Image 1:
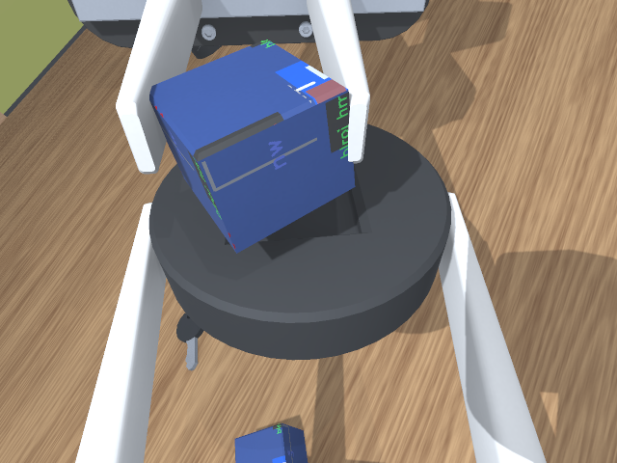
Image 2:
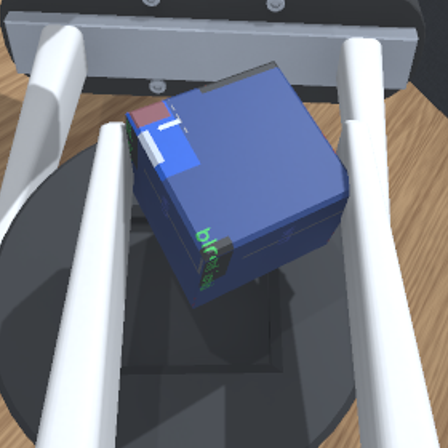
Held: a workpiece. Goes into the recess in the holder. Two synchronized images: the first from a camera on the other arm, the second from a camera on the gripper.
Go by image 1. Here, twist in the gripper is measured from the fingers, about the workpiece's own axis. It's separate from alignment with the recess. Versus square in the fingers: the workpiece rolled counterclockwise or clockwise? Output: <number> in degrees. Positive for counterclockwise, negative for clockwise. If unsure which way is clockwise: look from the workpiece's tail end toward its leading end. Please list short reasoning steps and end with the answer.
Across its leading end, its midline runs from (212, 213) to (315, 159)
Square in the fingers, that would run from (207, 194) to (325, 175)
So it's rolled about 28° counterclockwise
Final answer: 28
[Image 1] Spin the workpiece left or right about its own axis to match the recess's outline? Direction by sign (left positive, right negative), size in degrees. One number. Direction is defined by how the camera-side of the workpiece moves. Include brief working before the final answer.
Across its leading end, its midline runs from (212, 213) to (315, 159)
Matched to the recess, that would run from (207, 194) to (325, 175)
So it's rolled about 28° right
Final answer: 28
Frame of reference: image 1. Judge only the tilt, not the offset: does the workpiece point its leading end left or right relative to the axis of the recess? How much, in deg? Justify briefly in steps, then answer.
Leading end at (266, 185)
20 mm back along its center line: (241, 98)
If it were straight, that would be at (254, 95)
The difference has a component of 12.9 px left
At about 5.88 px/mm, that's 12.9 / 5.88 = 2.2 mm
Its tail end leans asin(2.2 / 20) = 6° that way, so its leading end points right
Final answer: right, 6 deg
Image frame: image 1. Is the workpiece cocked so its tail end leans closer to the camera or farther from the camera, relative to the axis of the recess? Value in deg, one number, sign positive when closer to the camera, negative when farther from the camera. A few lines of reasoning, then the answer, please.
Leading end at (266, 185)
20 mm back along its center line: (241, 98)
If it were straight, that would be at (254, 95)
The difference has a component of 1.4 px closer to the camera
At about 2.88 px/mm, that's 1.4 / 2.88 = 0.5 mm
Its tail end leans asin(0.5 / 20) = 1° that way, so its leading end points farther from the camera
Final answer: 1
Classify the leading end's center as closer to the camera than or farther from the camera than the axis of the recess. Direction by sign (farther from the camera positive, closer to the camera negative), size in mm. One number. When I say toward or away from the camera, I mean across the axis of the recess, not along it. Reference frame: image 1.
-9.4
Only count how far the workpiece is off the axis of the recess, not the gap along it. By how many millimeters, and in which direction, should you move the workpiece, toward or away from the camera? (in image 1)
9.4 mm away from the camera
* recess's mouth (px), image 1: (294, 190)
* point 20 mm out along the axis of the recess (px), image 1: (289, 116)
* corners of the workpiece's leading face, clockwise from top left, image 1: (189, 181), (286, 134), (350, 189), (239, 251)
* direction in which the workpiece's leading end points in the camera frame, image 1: [0.13, 0.66, 0.74]
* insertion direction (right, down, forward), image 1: [0.03, 0.69, 0.72]
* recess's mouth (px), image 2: (192, 284)
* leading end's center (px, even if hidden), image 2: (225, 213)
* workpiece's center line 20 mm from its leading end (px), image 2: (241, 156)
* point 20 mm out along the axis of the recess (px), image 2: (188, 244)
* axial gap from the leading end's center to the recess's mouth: 10.2 mm
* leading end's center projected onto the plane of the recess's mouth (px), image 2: (225, 234)
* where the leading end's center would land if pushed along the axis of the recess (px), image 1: (270, 220)
